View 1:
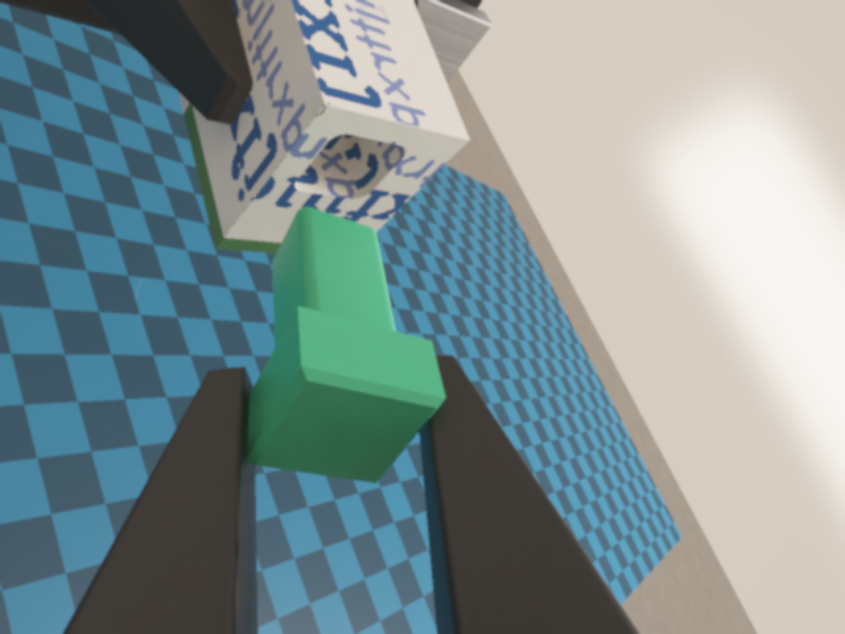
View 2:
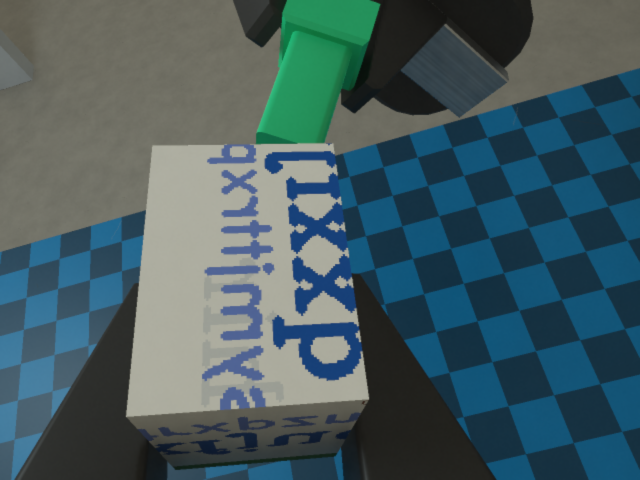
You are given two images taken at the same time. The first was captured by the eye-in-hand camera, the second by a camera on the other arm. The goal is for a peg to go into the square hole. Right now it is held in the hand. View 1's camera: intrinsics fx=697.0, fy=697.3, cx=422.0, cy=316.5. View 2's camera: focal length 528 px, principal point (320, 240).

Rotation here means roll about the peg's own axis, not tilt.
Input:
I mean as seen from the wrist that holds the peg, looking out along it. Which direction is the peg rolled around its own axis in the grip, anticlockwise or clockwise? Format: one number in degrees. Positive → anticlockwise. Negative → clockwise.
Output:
-26.5
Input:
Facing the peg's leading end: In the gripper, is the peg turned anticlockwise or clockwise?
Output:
anticlockwise
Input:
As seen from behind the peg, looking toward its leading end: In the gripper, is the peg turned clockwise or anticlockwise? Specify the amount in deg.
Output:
26.5° clockwise
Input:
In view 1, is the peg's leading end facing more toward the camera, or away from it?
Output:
away
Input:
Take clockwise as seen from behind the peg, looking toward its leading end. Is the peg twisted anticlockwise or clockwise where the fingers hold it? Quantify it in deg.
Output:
26.5° clockwise
